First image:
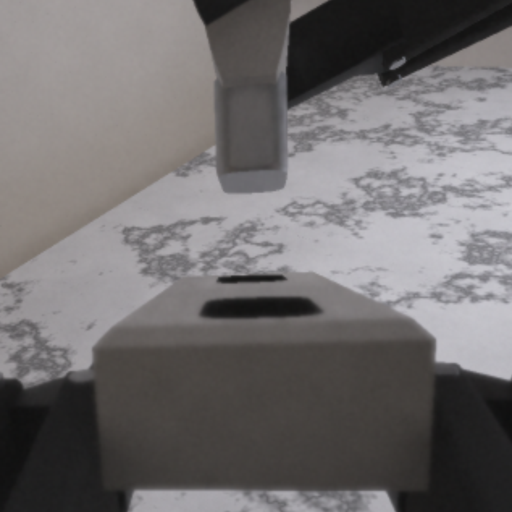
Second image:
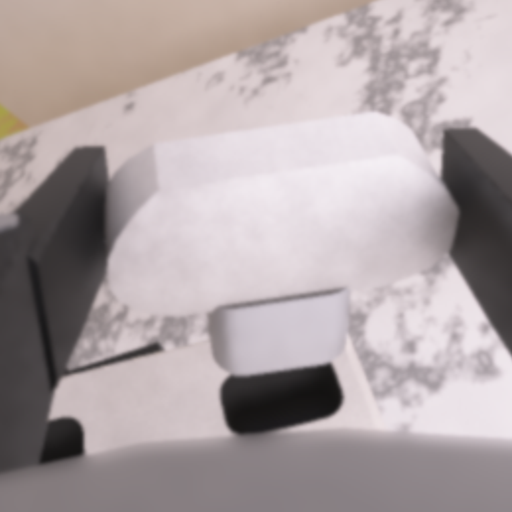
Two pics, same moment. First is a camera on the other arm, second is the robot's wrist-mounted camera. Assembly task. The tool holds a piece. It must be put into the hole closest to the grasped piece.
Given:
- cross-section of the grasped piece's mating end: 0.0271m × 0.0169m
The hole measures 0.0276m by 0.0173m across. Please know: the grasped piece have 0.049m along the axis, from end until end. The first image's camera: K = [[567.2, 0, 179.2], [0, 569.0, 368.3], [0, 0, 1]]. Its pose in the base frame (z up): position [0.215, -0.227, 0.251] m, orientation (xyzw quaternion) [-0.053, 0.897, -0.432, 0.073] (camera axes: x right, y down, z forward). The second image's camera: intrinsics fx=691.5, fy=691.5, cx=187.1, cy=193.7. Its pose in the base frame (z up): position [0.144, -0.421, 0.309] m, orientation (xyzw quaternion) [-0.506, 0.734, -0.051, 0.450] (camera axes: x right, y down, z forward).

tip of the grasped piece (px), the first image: x=252, y=183
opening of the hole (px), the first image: x=250, y=278
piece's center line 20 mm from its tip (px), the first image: x=251, y=99
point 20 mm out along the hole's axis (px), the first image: x=249, y=196
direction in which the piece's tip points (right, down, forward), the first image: [0.04, 0.99, 0.11]
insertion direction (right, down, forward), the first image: [0.04, 0.97, 0.22]
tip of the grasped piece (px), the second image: x=276, y=336
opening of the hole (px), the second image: x=280, y=394
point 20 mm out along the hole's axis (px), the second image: x=268, y=344
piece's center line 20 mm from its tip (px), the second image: x=274, y=271
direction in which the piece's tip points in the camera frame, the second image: [0.10, 0.74, 0.67]
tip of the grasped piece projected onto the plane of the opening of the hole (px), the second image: x=289, y=395
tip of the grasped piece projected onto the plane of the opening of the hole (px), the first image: x=254, y=277

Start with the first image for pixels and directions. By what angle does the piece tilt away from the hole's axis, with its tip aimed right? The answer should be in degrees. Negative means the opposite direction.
0

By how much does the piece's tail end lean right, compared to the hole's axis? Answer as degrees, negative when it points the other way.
0

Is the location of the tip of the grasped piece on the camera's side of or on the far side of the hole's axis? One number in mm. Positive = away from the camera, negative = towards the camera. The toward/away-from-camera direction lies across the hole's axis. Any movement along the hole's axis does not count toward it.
1.9

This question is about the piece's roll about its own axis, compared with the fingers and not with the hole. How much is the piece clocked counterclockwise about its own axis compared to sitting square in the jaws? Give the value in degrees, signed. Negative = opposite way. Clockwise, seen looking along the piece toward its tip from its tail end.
9

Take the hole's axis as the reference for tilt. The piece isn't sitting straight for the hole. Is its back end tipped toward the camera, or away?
Away

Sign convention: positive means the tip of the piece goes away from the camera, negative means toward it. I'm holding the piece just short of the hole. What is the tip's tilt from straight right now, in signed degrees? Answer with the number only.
-7

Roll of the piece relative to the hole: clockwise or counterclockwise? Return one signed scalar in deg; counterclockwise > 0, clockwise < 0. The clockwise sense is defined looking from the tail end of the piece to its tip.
-3
